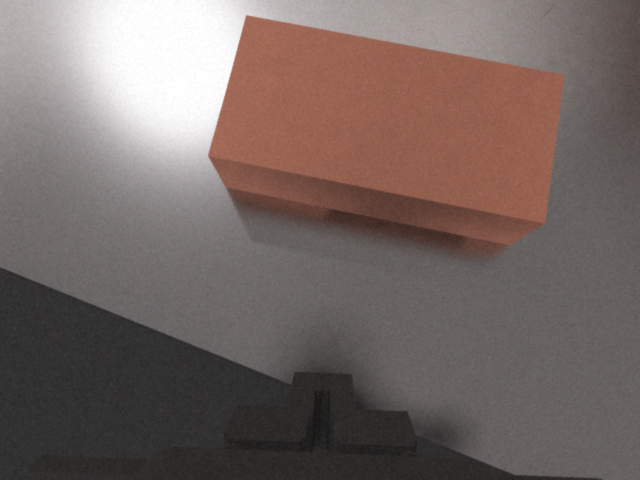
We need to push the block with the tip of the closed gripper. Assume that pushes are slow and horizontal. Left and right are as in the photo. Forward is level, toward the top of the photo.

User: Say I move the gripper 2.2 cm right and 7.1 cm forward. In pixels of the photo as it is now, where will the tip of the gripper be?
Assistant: [392, 165]

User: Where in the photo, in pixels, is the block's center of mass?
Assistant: [383, 134]

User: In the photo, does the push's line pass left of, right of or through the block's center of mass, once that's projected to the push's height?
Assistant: Right of it

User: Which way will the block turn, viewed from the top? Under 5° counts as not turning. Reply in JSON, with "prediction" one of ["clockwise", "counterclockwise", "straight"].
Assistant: {"prediction": "counterclockwise"}
